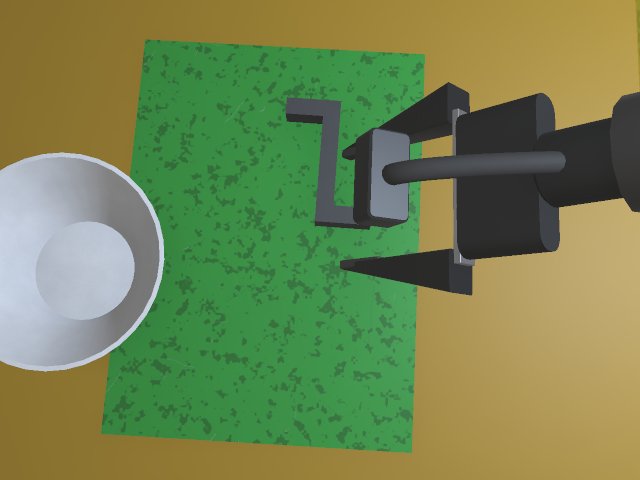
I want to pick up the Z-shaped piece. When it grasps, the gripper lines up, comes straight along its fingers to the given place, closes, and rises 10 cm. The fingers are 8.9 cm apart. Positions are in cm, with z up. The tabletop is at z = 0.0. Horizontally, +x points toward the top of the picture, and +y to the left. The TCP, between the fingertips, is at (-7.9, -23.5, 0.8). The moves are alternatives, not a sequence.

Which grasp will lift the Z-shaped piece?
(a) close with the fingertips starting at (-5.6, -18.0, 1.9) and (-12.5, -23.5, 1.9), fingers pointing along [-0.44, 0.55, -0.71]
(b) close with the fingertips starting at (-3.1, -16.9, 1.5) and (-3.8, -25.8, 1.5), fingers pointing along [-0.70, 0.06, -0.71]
(b)
